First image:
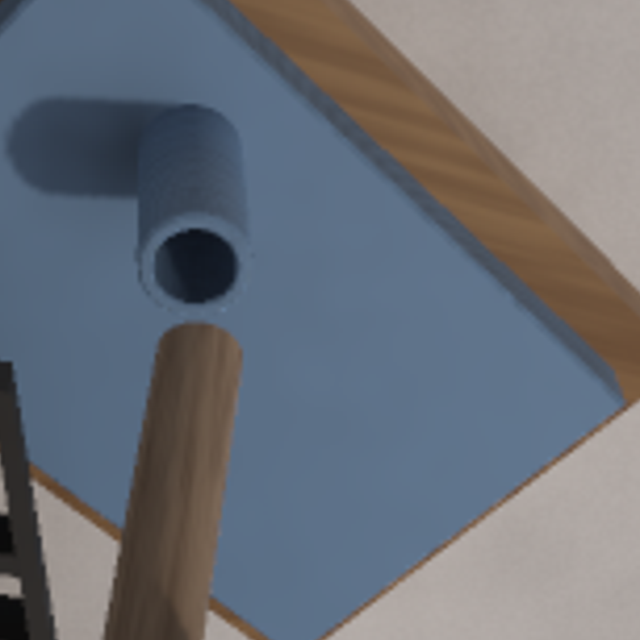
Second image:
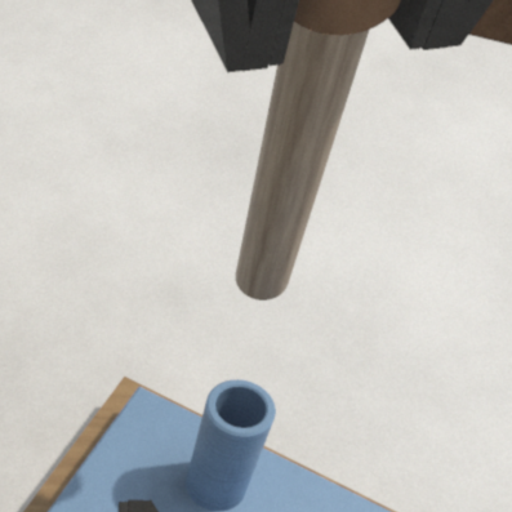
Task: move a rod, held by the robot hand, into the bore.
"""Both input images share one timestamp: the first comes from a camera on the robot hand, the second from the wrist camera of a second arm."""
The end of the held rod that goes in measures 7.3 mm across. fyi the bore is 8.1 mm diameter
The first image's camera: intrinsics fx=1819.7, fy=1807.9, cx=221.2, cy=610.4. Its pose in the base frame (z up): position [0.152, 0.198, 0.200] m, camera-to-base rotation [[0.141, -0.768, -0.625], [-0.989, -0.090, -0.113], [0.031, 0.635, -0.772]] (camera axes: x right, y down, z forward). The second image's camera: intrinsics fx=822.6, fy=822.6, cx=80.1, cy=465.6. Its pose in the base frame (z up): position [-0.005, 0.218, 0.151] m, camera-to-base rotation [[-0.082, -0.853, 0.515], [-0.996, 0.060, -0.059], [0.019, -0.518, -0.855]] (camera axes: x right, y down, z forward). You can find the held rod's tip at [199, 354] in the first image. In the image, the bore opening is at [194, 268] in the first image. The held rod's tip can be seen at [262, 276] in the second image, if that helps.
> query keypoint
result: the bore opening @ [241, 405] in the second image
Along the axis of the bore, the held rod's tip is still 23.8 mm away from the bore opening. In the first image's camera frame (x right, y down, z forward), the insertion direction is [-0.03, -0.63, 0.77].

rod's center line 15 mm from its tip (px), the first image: [178, 482]
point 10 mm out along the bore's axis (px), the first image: [197, 321]
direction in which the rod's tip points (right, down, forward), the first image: [0.10, -0.77, 0.64]
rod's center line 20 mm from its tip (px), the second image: [286, 181]
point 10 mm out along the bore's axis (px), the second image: [253, 366]
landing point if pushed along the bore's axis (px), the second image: [231, 382]
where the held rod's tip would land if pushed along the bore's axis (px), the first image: [194, 222]
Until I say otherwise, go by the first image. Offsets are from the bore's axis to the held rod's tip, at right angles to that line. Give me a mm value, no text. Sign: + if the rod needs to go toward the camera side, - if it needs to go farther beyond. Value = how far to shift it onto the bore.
-4.8
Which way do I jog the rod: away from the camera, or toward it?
away
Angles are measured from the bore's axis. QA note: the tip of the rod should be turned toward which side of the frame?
Left
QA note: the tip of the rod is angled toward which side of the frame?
Right
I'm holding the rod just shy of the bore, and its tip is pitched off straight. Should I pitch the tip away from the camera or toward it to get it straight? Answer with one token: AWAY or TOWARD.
AWAY
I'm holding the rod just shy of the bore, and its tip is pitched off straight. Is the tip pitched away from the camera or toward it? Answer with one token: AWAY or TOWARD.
TOWARD
